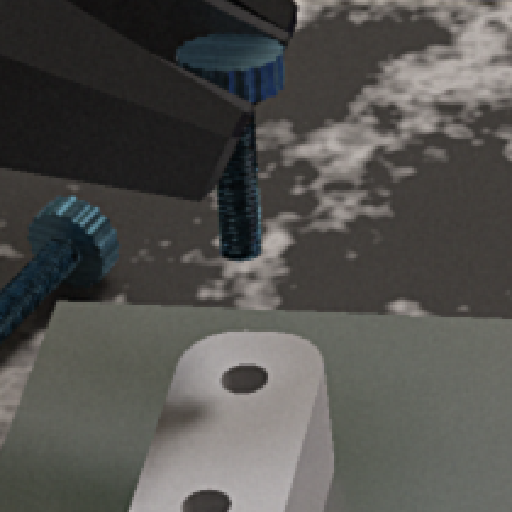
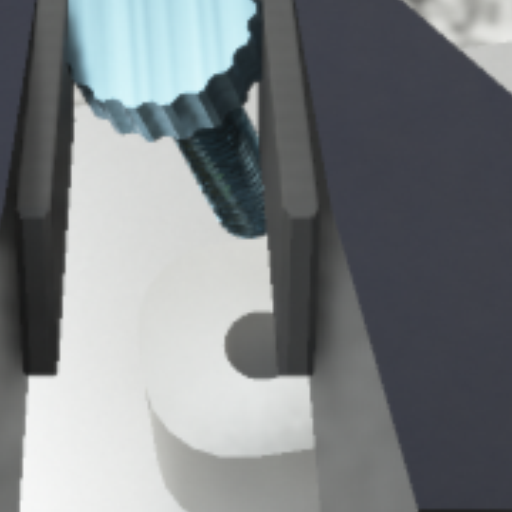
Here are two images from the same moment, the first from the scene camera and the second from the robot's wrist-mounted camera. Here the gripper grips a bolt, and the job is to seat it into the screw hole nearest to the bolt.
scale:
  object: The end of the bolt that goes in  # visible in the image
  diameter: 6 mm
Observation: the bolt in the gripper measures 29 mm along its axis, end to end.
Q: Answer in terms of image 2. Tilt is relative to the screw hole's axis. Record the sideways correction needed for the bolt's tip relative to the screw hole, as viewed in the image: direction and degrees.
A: Left, 12°
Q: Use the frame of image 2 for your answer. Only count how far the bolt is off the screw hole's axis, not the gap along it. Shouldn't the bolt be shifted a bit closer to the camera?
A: Yes
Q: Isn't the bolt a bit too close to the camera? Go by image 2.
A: No
